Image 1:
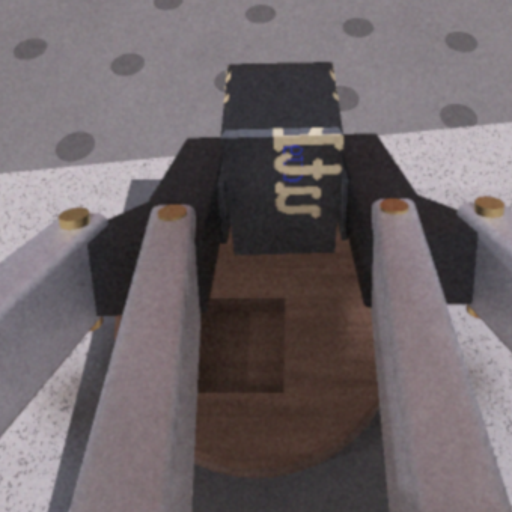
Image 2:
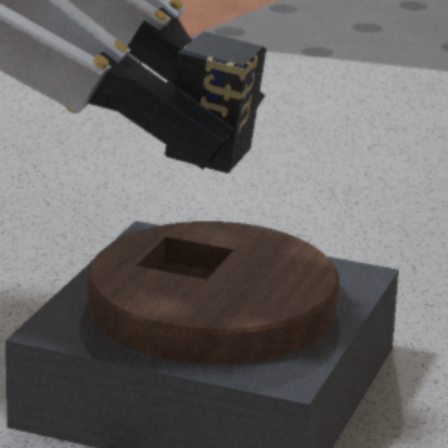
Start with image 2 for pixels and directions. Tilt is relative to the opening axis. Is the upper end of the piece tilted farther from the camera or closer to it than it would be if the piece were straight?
closer
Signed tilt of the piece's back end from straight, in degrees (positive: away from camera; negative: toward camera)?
-2°
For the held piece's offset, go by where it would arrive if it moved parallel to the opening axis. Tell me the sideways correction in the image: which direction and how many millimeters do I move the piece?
Left, 6.4 mm
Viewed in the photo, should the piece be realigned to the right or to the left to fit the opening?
Left
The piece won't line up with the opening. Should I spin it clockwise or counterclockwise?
Spin it 2° clockwise.
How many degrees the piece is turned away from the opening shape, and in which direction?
2° counterclockwise
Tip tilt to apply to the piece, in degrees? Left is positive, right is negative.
-6°
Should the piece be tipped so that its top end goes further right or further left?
left
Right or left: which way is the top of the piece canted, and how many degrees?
Right, 6 degrees
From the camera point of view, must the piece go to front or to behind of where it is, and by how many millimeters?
To behind, 16.8 mm
